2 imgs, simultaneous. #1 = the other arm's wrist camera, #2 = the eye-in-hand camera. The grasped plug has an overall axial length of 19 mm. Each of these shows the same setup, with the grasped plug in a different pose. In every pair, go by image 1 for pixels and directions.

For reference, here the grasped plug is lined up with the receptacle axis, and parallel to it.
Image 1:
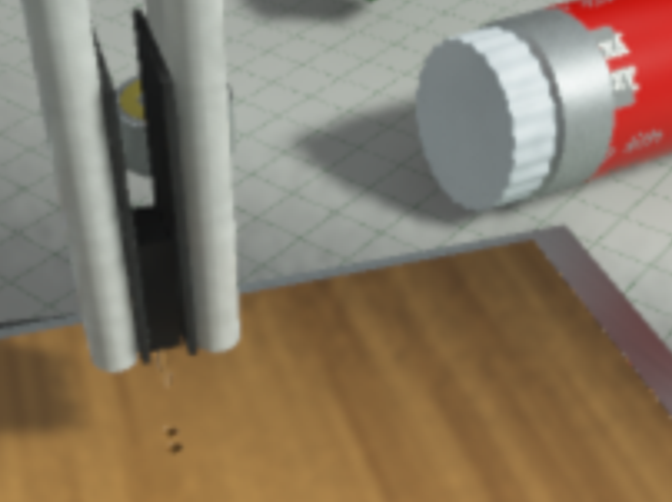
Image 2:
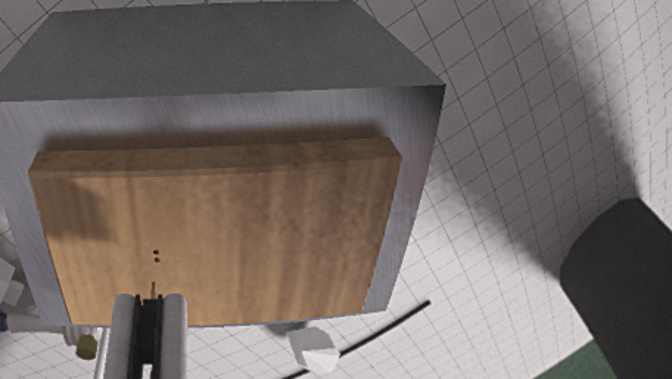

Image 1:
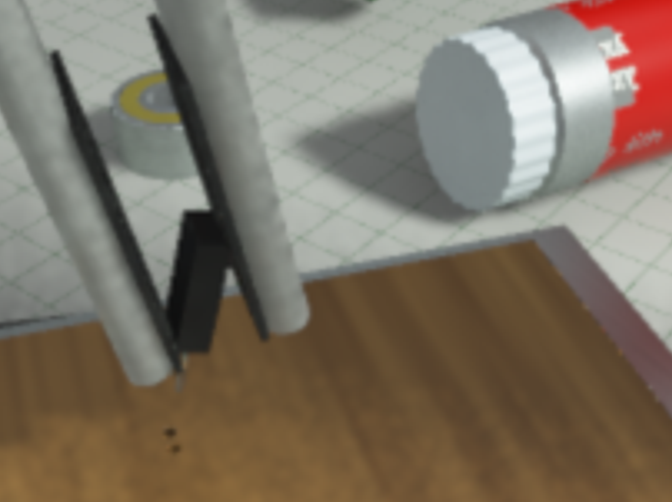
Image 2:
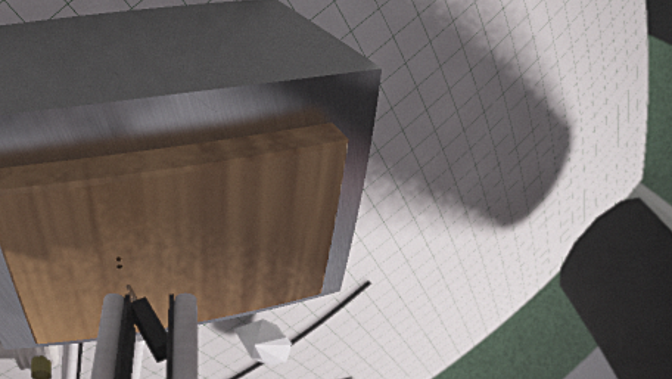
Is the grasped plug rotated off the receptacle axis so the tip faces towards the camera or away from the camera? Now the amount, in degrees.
3° towards

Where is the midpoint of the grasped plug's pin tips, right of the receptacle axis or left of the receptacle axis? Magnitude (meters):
0.0012 m right
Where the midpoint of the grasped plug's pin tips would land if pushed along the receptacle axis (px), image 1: (183, 438)
